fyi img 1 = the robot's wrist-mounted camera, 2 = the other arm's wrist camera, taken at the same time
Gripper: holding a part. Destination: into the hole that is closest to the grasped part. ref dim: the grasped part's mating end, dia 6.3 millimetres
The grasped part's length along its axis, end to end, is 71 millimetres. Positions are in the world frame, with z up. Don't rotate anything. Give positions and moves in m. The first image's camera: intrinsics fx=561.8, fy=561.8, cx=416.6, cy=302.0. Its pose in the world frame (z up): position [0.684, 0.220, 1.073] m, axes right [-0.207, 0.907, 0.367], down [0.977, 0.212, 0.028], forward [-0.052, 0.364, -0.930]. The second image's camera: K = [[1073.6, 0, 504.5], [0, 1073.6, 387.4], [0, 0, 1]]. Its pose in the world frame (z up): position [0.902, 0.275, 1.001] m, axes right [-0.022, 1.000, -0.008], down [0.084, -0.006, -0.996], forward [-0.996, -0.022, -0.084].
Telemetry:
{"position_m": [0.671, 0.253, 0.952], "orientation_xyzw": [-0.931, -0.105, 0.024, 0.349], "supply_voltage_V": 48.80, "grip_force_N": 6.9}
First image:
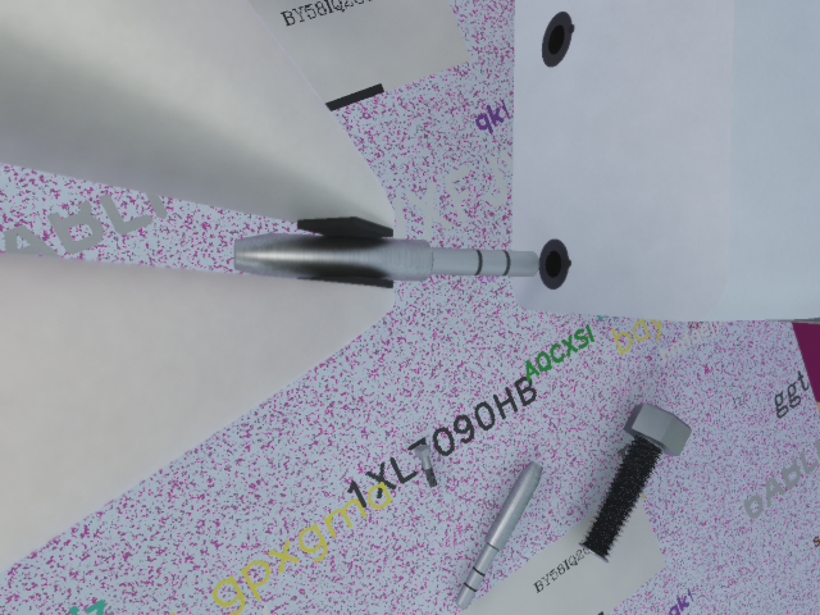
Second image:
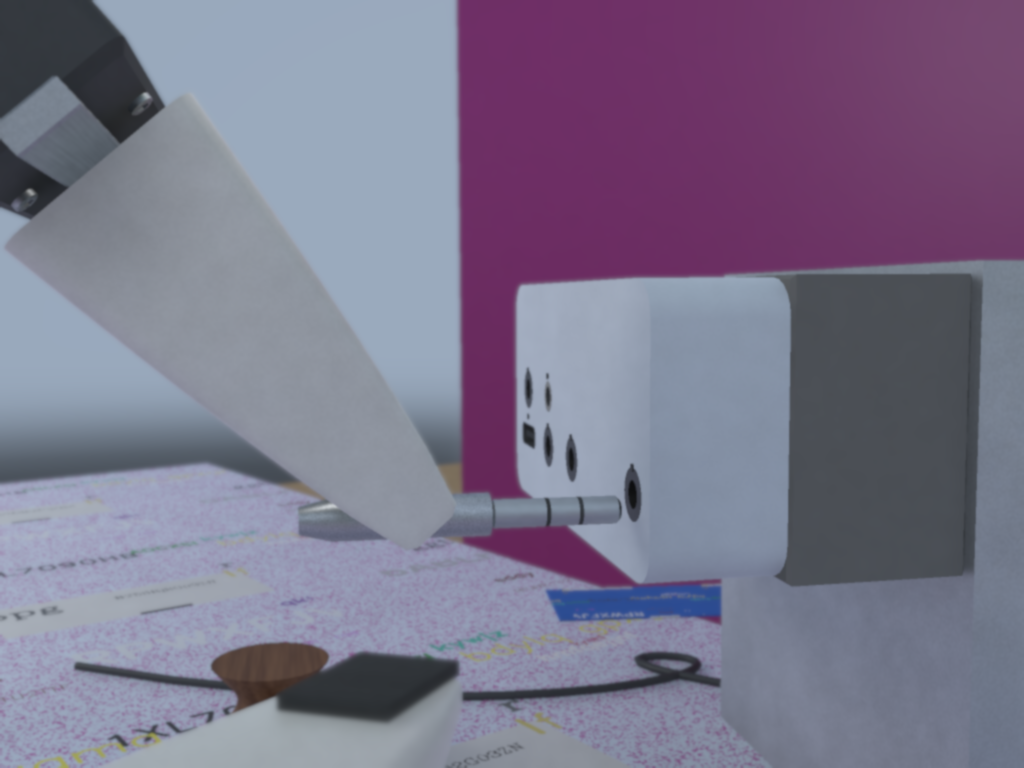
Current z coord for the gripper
0.952 m

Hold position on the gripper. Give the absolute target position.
[0.671, 0.253, 0.952]

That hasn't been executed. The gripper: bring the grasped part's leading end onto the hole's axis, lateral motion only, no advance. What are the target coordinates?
[0.671, 0.253, 0.955]
